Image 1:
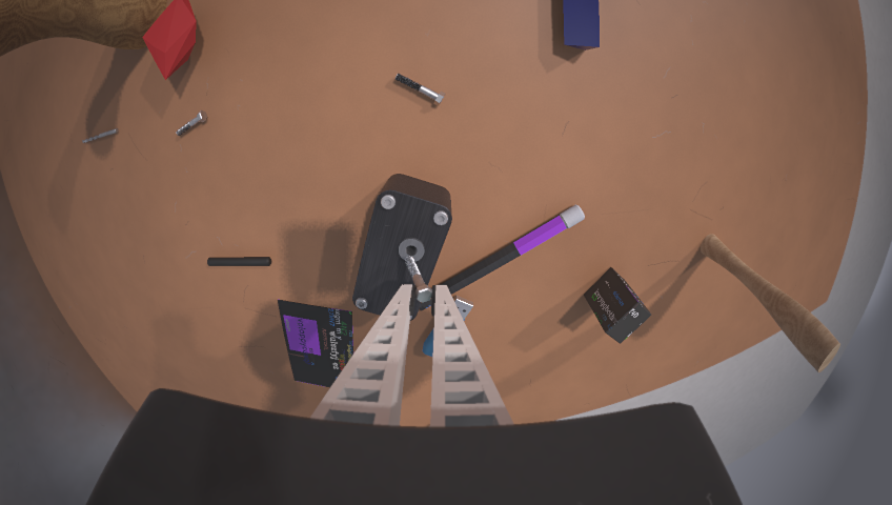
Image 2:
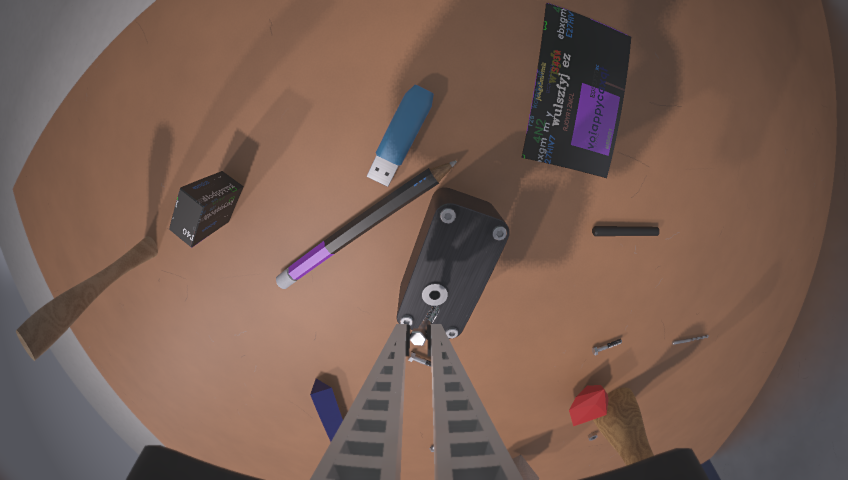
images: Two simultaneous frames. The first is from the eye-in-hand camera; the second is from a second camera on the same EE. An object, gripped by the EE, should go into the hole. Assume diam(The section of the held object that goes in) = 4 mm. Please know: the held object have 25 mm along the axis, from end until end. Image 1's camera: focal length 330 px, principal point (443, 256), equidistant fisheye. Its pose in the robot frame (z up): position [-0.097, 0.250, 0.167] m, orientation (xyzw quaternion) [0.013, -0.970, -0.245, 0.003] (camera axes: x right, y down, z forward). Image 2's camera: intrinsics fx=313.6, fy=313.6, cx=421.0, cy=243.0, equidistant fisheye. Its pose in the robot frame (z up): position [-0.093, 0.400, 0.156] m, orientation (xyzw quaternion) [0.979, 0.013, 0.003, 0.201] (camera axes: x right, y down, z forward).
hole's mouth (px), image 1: (411, 250)
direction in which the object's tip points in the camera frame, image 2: [0.32, -0.28, 0.91]
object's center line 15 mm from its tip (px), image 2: (425, 325)
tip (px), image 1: (409, 259)
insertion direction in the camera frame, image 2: [0.00, -0.39, 0.92]
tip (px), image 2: (435, 308)
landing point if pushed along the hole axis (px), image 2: (434, 296)
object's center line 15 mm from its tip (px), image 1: (418, 280)
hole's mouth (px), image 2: (434, 295)
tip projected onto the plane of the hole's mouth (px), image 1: (411, 249)
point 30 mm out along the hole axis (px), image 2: (437, 336)
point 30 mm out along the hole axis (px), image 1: (404, 286)
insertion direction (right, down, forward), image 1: [0.00, -0.47, 0.88]

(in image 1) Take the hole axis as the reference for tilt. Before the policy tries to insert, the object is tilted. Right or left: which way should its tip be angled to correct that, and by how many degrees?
Right, 19 degrees
